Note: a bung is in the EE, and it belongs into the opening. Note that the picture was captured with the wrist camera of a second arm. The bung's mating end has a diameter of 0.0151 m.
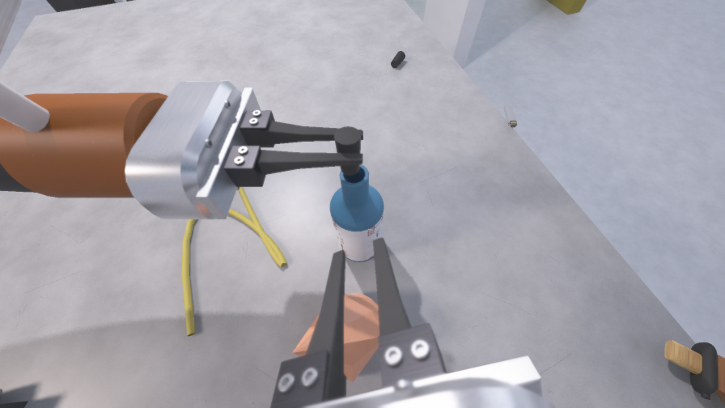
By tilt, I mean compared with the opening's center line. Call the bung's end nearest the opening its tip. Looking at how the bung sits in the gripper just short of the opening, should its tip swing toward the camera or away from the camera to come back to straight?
Its tip should swing 4° away from the camera.
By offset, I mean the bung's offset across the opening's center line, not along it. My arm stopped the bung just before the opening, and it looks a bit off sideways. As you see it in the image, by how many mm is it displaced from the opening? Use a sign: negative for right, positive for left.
+2.5 mm
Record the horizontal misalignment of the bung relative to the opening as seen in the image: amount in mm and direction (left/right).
2.5 mm left
